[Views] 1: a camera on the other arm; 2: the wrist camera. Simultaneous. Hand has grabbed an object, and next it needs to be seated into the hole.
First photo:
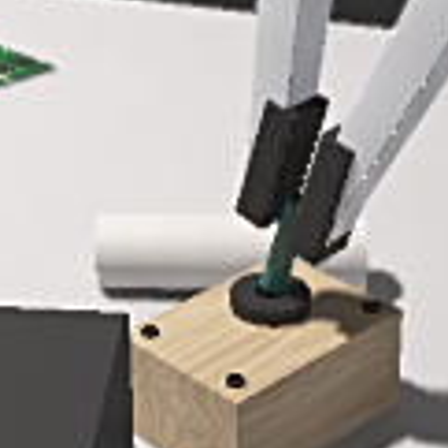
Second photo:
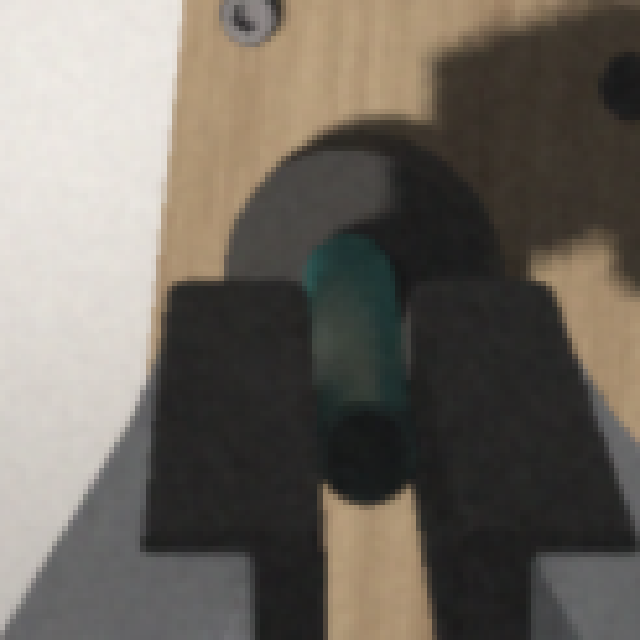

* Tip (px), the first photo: [272, 284]
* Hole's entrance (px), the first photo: [270, 290]
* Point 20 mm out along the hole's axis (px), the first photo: [271, 217]
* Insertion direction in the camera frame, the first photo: [0.05, 0.94, 0.34]
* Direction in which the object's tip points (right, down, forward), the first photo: [-0.14, 0.84, 0.53]
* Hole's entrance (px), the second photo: [356, 290]
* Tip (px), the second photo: [348, 279]
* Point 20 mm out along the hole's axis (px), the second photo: [278, 405]
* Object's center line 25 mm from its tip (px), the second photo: [365, 437]
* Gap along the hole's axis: 1.1 mm
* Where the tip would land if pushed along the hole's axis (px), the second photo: [351, 273]
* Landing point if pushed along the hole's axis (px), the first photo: [272, 288]

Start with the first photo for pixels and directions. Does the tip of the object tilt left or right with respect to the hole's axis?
Left

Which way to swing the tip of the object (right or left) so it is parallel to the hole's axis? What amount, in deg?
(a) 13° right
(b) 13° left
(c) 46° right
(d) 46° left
a

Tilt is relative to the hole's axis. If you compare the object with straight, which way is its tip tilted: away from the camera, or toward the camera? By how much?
Away from the camera, 10 degrees

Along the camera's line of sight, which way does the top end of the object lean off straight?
Toward the camera
